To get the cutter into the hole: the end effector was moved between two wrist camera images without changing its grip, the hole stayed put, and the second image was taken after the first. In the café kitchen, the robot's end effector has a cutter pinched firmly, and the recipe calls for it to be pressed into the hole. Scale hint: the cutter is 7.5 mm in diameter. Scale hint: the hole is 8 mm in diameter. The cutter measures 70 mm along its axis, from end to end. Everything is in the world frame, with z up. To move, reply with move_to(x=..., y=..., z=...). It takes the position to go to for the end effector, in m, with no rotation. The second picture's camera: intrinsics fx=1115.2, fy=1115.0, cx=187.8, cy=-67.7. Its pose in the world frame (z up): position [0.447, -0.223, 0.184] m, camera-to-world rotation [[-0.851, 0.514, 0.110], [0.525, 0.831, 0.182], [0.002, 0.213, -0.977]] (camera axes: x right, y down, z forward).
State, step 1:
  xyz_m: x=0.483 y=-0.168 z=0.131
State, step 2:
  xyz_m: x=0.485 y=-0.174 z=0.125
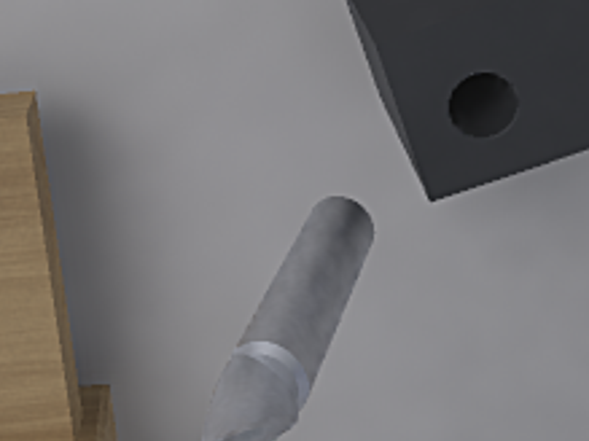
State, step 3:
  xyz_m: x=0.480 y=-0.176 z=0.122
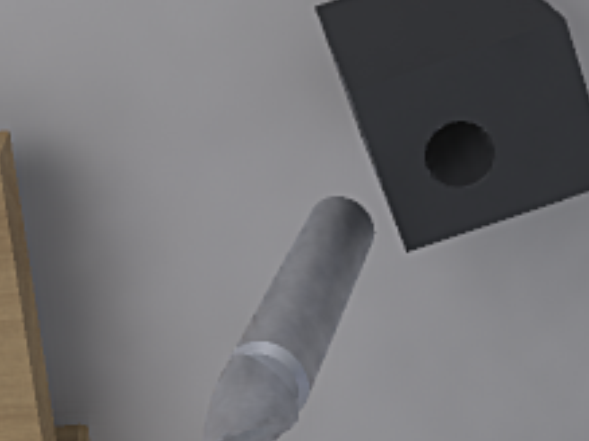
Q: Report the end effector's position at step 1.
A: x=0.483 y=-0.168 z=0.131

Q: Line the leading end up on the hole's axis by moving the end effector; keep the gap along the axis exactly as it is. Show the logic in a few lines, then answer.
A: Now at x=0.480 y=-0.176 z=0.122
Move by x=-0.015 y=0.001 z=0.000
x: 0.480 - 0.015 = 0.465
y: -0.176 + 0.001 = -0.175
z: 0.122 + 0.000 = 0.122
Answer: move_to(x=0.465, y=-0.175, z=0.122)

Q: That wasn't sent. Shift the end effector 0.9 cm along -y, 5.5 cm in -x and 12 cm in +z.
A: move_to(x=0.425, y=-0.185, z=0.242)
